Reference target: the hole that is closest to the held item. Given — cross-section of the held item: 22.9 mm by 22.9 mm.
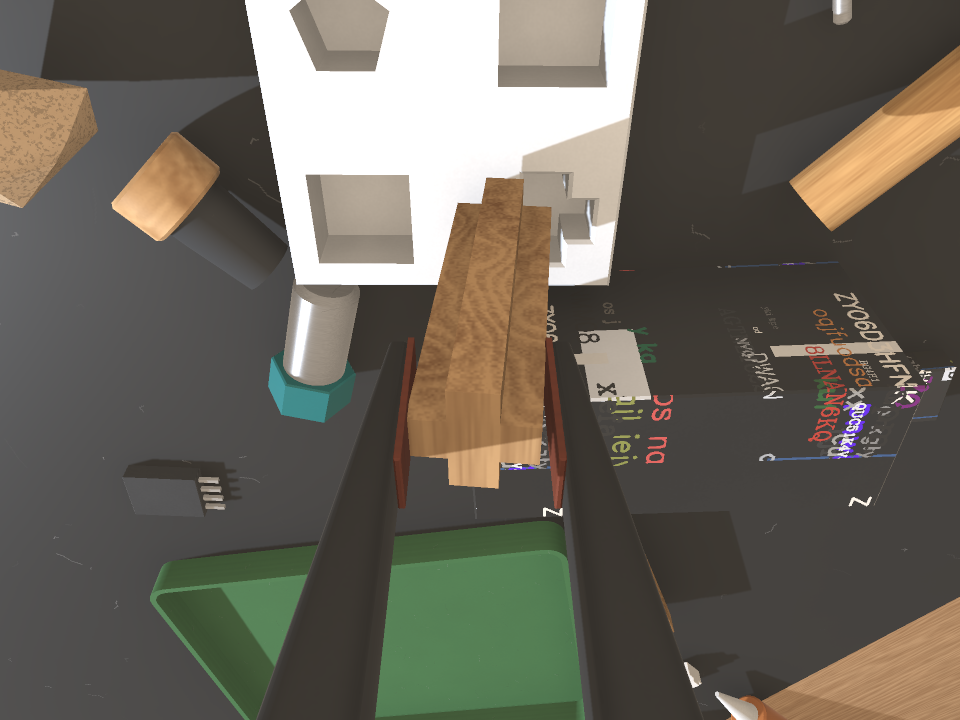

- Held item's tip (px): x=504, y=221
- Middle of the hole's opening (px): x=543, y=221
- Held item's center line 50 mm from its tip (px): x=486, y=348

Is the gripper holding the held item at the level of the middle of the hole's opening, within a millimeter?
No
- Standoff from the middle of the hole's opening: 5.0 mm
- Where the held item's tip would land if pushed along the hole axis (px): x=503, y=211
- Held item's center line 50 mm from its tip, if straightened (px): x=510, y=345

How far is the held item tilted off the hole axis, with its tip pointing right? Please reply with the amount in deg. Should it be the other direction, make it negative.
6

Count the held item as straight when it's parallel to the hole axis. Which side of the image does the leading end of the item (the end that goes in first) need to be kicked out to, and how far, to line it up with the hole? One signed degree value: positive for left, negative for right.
6°

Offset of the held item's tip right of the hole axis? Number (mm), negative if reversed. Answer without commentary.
-9.8

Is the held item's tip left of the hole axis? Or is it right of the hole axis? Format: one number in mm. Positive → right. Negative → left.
-9.8

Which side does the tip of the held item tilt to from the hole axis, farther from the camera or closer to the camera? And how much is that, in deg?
Closer, 1°

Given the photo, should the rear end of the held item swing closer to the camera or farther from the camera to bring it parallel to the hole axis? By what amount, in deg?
Closer, 1°

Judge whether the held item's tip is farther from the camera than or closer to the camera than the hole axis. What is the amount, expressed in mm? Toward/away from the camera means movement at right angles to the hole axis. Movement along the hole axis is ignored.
Closer, 4.2 mm

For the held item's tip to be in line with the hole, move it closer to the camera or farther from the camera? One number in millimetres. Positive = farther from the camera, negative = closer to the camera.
4.2

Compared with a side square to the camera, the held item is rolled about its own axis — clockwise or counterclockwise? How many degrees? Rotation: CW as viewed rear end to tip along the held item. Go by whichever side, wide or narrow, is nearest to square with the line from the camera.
Counterclockwise, 6°
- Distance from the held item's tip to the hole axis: 10.7 mm
